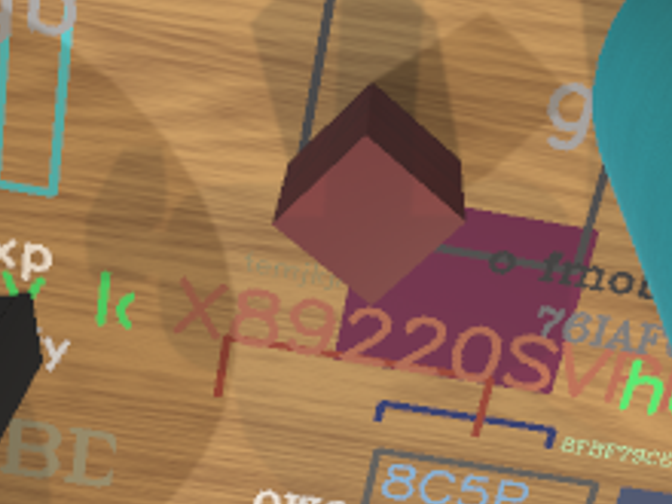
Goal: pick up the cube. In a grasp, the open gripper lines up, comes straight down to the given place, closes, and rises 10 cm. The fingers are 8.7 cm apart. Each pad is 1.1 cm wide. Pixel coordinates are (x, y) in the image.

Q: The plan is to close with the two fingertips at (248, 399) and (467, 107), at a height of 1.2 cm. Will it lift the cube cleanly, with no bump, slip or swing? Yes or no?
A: Yes
